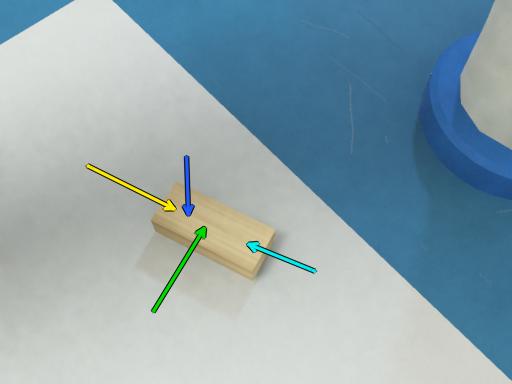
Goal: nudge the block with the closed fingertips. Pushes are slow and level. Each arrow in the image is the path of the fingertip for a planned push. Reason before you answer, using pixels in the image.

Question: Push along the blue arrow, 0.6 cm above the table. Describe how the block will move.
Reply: Center of mass: (213, 230)
Path: (186, 156) to (188, 214)
Looking along the push, its line passes 1.1 cm right of the center of mass.
Pushing on the right turns it counterclockwise.
Answer: It slides, and turns counterclockwise by about 30° (seen from above).
